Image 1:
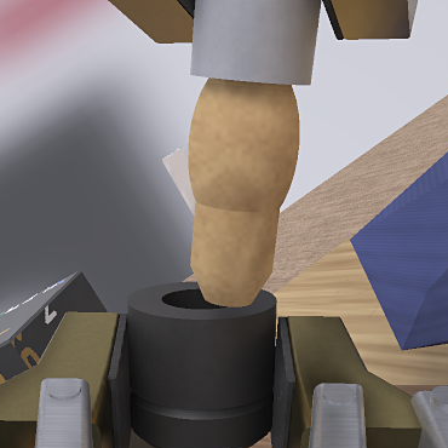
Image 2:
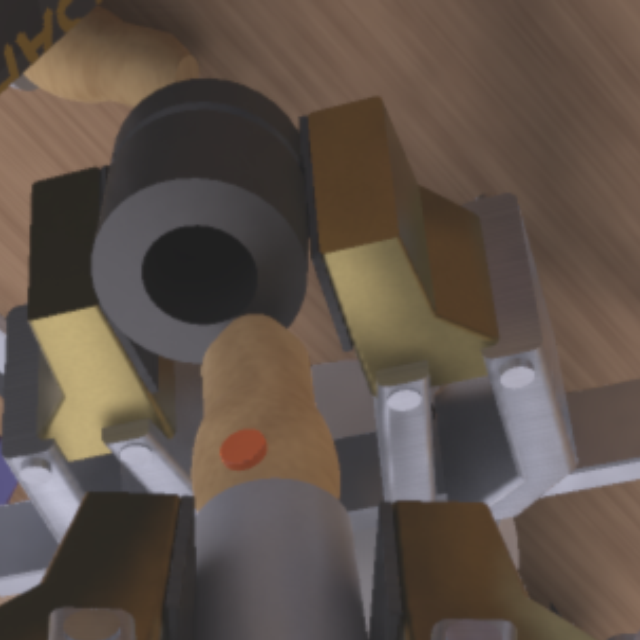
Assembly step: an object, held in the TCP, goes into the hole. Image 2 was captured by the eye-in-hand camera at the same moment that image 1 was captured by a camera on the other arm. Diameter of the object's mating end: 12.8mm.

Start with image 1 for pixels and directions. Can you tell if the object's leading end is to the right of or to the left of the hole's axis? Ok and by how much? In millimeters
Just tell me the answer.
4.3 mm right

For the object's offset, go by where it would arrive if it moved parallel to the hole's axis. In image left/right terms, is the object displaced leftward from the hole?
No
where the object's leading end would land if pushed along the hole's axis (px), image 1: (227, 312)
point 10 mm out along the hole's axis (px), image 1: (201, 240)
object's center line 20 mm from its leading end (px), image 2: (263, 454)
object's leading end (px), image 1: (228, 299)
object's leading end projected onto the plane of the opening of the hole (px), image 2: (254, 329)
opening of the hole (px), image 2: (199, 276)

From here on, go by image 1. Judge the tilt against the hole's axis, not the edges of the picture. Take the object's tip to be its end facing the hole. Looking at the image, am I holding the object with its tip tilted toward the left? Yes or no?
Yes

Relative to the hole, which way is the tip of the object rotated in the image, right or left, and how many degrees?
Left, 5 degrees
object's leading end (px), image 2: (253, 340)

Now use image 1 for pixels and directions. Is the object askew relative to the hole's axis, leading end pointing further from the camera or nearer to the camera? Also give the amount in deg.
3 degrees further

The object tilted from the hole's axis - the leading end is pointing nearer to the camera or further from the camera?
further

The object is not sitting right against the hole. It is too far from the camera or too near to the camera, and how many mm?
Too near to the camera, by 8.7 mm.
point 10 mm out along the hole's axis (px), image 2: (194, 328)
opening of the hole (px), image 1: (201, 298)
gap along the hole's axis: 2.2 mm
